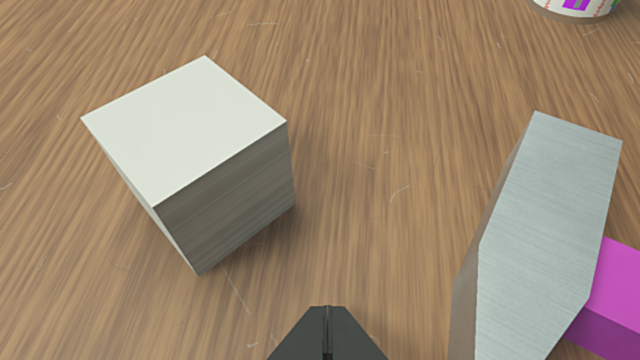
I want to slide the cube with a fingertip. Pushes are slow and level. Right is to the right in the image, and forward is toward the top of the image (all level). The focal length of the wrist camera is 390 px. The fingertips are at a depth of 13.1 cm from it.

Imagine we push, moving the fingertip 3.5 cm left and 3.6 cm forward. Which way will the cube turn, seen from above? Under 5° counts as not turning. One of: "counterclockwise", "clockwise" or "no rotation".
no rotation

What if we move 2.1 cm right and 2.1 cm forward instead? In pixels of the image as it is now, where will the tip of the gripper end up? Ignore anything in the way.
[383, 254]

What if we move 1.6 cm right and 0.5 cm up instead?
[378, 305]
